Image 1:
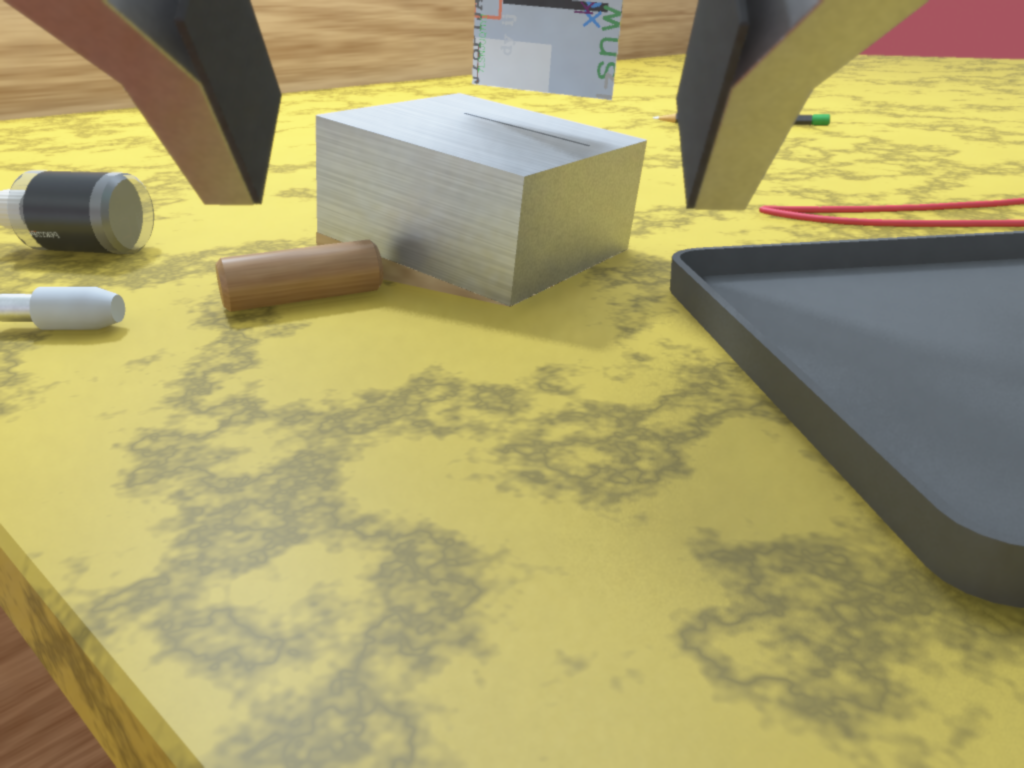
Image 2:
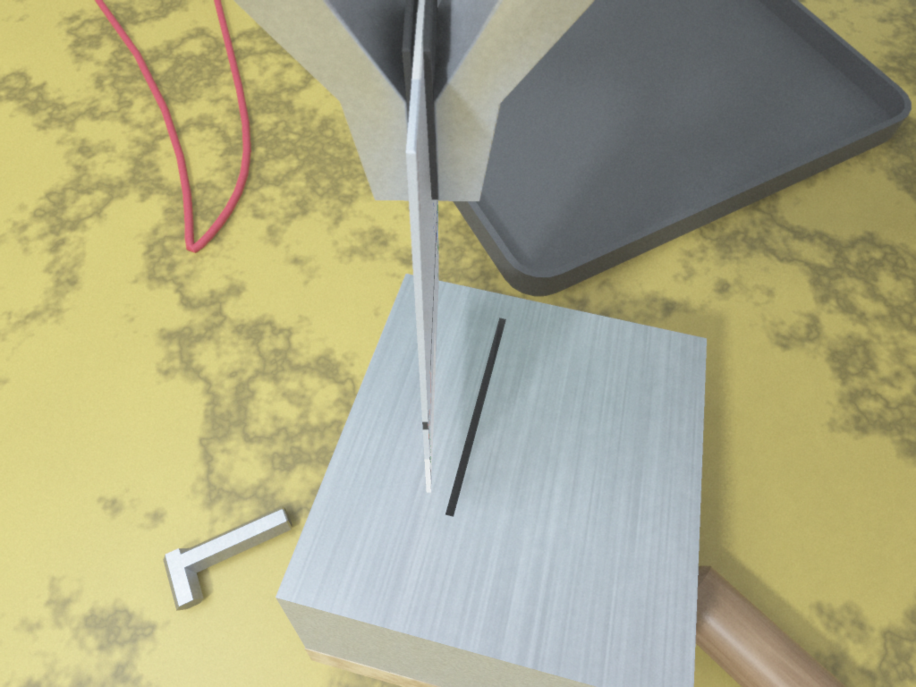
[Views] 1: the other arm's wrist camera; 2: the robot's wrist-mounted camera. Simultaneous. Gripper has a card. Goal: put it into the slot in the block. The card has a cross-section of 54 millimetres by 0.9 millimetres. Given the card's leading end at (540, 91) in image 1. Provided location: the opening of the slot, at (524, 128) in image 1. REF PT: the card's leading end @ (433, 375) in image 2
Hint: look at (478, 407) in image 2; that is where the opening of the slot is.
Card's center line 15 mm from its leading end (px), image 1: (543, 47)
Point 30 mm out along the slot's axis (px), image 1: (533, 39)
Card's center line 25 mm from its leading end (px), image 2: (431, 307)
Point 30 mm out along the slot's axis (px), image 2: (488, 328)
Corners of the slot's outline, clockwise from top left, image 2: (498, 319), (505, 320), (454, 514), (445, 512)
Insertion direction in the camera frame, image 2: [-0.04, 0.59, 0.80]
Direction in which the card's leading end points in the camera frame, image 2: [-0.02, 0.55, 0.84]
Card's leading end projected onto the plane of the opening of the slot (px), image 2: (432, 402)
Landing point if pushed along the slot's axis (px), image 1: (536, 124)
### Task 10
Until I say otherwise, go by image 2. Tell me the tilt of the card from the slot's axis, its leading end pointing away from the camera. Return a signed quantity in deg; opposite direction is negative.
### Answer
3
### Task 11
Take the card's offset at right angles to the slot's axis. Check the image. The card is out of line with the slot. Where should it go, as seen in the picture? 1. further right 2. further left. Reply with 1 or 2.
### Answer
1
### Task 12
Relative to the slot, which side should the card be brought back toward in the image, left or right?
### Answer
Right
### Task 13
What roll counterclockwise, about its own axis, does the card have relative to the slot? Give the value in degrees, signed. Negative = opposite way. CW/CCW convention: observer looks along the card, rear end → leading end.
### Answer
13
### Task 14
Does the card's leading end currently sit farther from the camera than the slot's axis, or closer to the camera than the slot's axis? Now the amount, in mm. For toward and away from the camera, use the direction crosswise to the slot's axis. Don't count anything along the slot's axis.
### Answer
0.2 mm farther
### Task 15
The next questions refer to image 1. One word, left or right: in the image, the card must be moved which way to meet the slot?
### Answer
left
